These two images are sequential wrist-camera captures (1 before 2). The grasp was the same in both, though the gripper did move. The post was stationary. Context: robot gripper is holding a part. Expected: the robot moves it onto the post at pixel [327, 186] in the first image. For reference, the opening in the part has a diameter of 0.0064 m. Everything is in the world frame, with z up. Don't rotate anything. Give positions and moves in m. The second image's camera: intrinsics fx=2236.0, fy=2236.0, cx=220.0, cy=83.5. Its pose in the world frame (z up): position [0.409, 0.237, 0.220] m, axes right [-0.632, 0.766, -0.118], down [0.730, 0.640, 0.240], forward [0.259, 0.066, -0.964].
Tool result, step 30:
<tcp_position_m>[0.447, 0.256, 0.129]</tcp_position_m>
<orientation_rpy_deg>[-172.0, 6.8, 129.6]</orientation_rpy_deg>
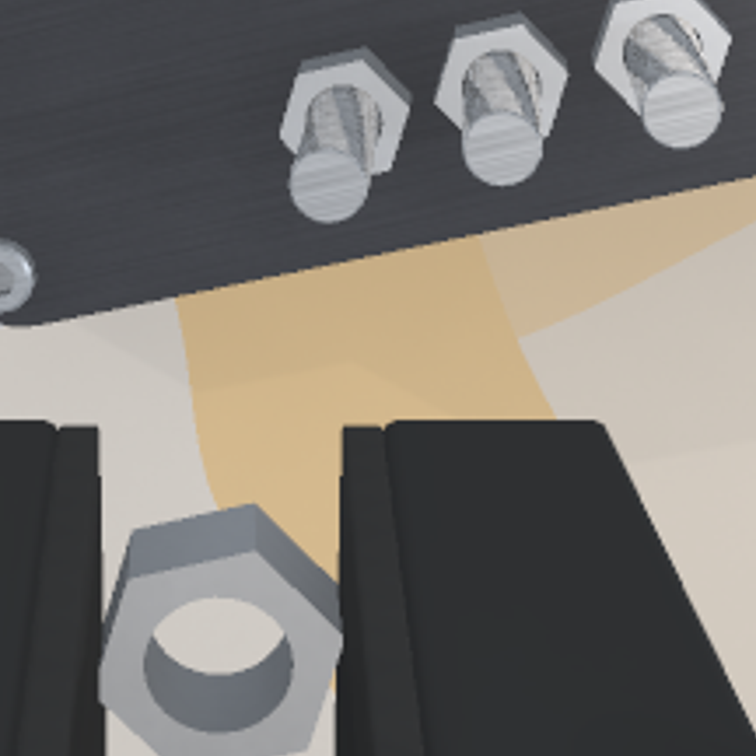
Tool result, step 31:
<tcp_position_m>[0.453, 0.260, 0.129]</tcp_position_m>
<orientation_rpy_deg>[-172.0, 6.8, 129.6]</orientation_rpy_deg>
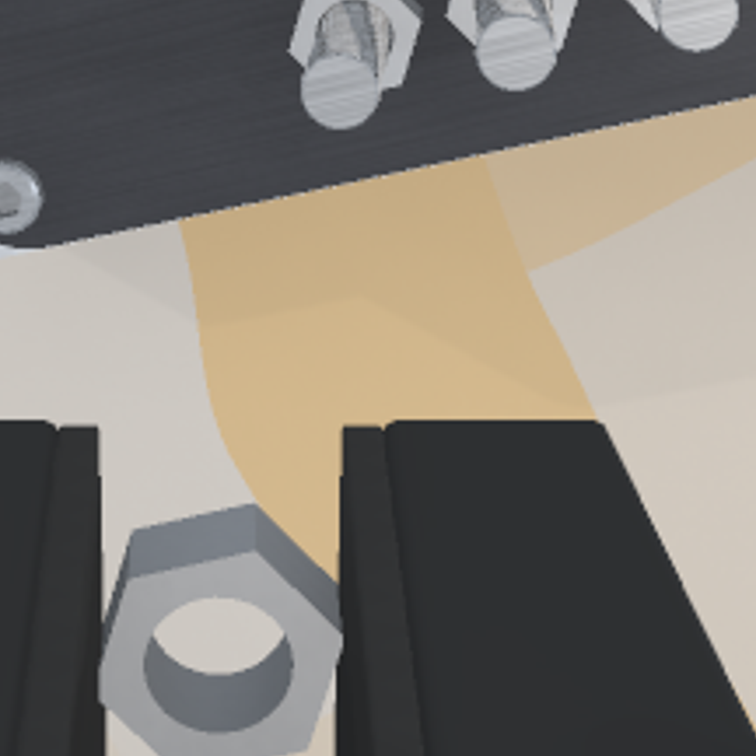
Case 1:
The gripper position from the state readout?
[0.453, 0.260, 0.129]

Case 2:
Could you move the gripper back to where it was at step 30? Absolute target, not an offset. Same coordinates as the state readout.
[0.447, 0.256, 0.129]
